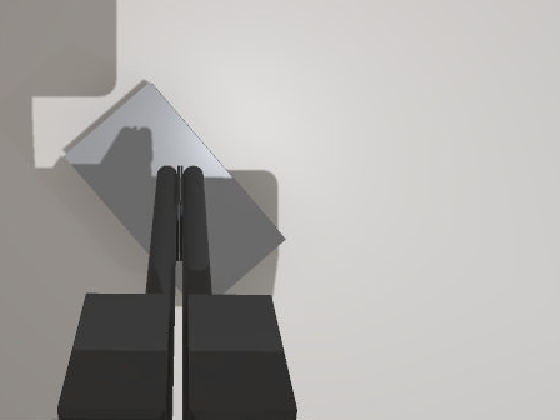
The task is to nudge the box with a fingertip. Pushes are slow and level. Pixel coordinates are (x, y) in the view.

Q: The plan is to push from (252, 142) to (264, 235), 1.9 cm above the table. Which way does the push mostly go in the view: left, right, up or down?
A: down

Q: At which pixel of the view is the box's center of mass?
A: (175, 193)

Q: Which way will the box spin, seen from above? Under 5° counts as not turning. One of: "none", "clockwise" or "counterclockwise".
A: clockwise
